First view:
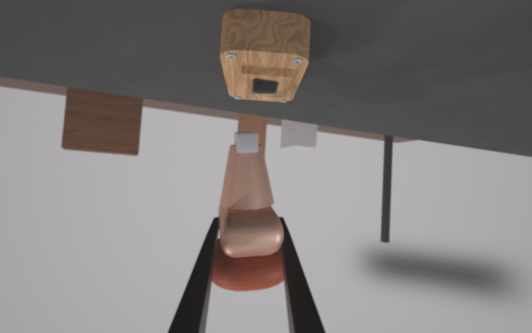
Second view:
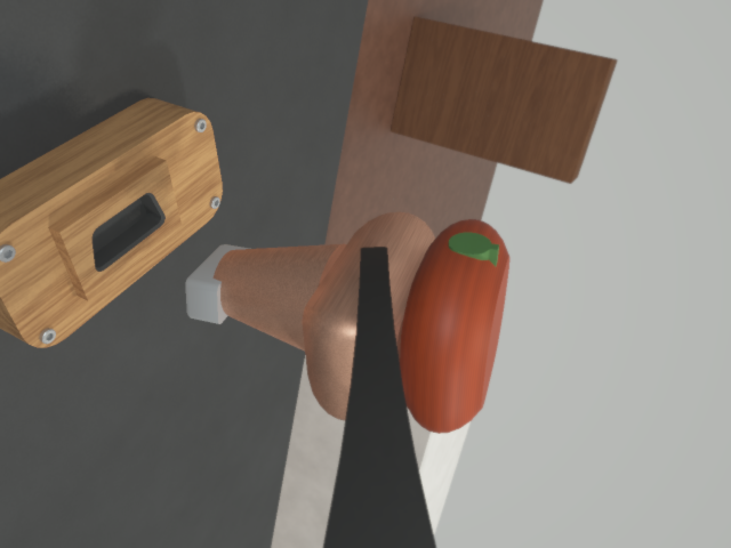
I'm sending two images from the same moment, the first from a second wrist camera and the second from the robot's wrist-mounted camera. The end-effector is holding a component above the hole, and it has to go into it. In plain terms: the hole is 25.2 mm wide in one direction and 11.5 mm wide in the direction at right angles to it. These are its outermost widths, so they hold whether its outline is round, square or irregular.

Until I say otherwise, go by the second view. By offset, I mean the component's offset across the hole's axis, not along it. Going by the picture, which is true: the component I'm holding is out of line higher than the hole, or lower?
lower

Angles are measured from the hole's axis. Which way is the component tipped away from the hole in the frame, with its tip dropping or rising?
dropping

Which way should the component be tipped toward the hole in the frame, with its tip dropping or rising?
rising

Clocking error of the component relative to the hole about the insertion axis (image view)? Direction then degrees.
CW 6.9 deg

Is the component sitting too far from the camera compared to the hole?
Yes

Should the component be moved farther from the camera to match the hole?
No

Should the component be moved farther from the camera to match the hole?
No

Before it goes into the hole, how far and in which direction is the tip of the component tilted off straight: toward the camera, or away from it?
3.1° toward the camera

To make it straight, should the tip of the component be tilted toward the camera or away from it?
The tip should be tilted 3.1° away from the camera.

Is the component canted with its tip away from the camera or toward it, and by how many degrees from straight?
Tip toward the camera, 3.1°
